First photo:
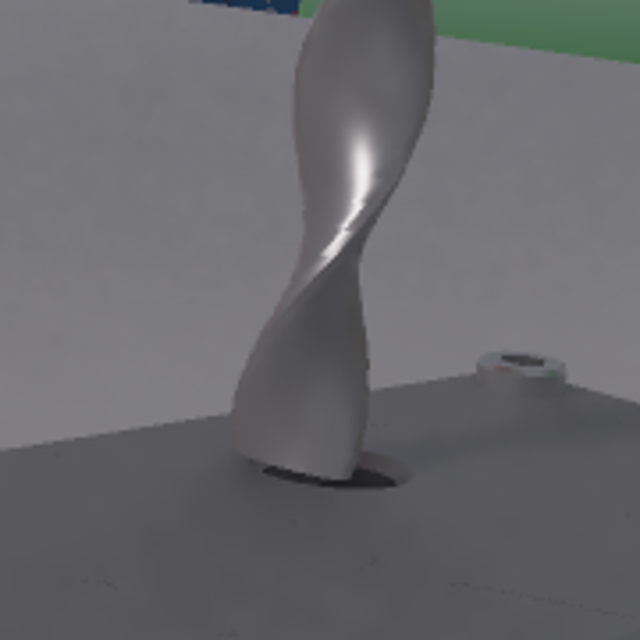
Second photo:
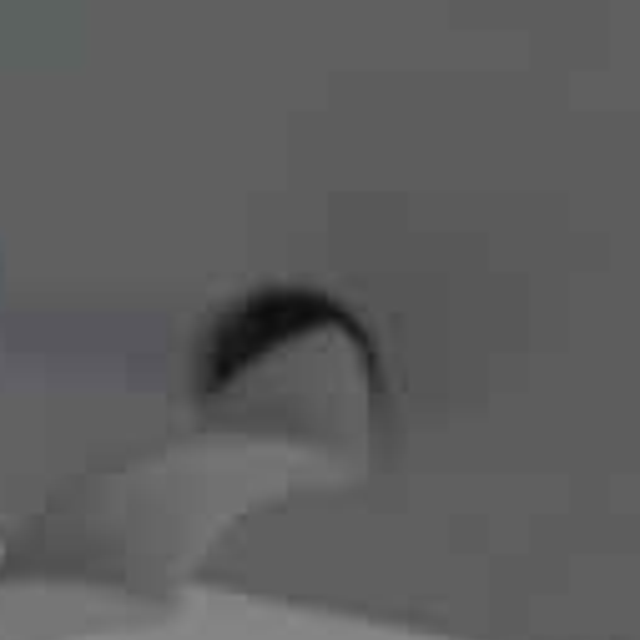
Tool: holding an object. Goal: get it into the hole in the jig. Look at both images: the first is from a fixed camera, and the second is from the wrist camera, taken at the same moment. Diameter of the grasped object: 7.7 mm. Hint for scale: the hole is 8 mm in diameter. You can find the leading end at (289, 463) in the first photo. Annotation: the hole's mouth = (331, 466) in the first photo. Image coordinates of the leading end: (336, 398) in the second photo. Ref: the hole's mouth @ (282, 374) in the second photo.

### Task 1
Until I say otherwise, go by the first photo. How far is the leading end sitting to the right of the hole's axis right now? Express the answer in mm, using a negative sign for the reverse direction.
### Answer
-2
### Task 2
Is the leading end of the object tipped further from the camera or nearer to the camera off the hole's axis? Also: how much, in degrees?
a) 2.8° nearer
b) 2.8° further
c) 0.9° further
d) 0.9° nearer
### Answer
a
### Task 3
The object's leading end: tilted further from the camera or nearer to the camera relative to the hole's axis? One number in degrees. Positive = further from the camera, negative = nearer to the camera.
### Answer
-2.8
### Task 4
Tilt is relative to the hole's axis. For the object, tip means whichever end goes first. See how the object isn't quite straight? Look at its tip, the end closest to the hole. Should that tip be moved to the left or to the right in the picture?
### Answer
Right
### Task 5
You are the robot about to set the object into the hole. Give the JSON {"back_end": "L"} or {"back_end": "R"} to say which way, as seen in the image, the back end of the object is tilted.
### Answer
{"back_end": "R"}
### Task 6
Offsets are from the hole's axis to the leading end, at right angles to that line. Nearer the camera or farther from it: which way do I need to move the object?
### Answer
Farther from it.
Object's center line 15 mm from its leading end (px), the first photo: (339, 207)
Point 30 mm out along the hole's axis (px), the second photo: (40, 616)
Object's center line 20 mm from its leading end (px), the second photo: (149, 532)
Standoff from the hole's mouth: 0 mm
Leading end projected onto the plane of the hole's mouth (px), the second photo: (339, 395)
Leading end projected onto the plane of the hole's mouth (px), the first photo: (289, 470)
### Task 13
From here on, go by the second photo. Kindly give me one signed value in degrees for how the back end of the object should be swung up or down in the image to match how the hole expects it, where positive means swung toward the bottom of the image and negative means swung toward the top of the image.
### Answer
+1.5°
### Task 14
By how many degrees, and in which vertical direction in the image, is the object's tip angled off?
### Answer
1.5° down
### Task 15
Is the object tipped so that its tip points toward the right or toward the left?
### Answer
Its tip points toward the right.
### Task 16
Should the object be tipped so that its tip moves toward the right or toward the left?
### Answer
Its tip should move toward the left.
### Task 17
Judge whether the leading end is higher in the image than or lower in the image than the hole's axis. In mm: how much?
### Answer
0 mm
